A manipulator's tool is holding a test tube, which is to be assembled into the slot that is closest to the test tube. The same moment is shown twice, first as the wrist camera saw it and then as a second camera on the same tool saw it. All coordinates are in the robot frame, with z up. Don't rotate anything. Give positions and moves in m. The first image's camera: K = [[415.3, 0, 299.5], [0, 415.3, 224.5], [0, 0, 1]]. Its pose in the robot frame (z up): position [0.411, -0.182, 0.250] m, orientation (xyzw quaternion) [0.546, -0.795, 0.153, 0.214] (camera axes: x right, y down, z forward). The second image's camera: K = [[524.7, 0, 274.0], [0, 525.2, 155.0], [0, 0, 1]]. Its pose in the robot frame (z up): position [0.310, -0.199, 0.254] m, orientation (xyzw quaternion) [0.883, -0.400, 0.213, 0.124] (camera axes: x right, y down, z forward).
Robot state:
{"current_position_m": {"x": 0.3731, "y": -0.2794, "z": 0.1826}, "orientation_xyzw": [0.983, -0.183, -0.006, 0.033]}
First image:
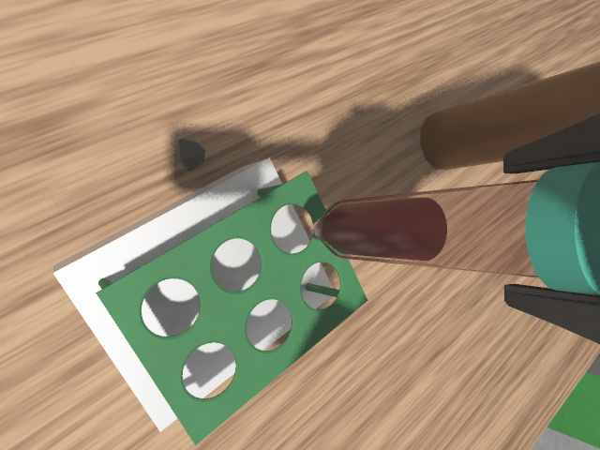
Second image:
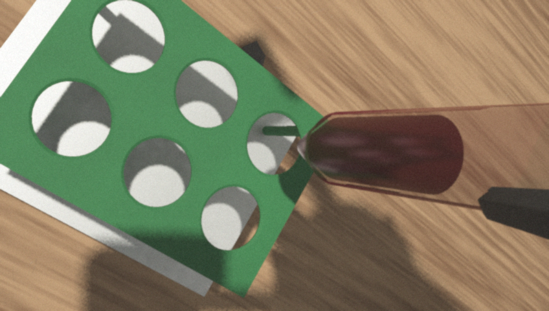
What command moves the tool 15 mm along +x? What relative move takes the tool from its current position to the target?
{"x": 0.0150, "y": 0.0000, "z": 0.0000}

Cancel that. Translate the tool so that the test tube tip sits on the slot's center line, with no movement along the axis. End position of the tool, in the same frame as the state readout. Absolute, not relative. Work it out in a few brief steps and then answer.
Now at {"x": 0.3731, "y": -0.2794, "z": 0.1826}
Move by {"x": 0.0003, "y": 0.0000, "z": 0.0000}
x: 0.3731 + 0.0003 = 0.3734
y: -0.2794 + 0.0000 = -0.2794
z: 0.1826 + 0.0000 = 0.1826
Answer: {"x": 0.3734, "y": -0.2794, "z": 0.1826}
